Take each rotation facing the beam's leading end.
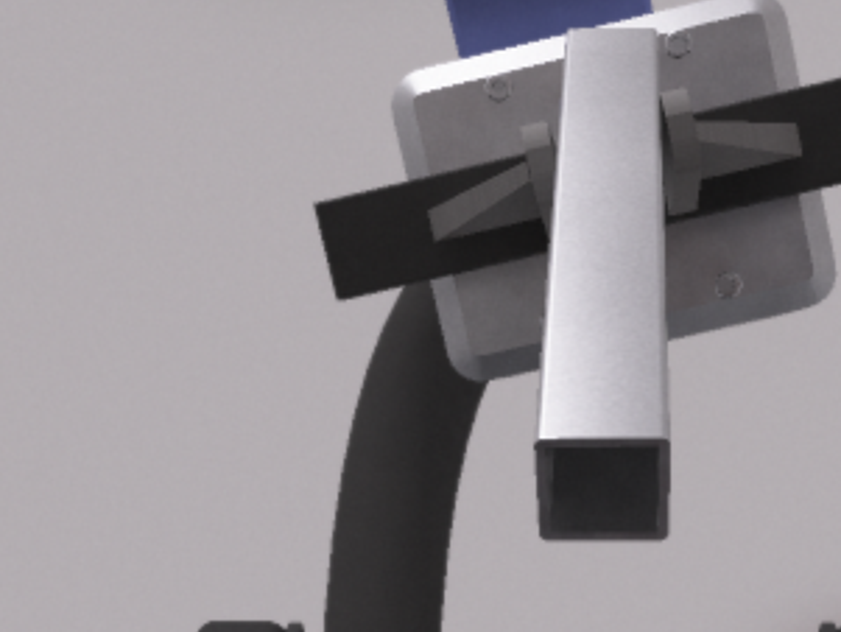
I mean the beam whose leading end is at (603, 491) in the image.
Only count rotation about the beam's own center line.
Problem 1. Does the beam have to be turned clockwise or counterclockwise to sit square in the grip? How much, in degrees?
10.0° counterclockwise
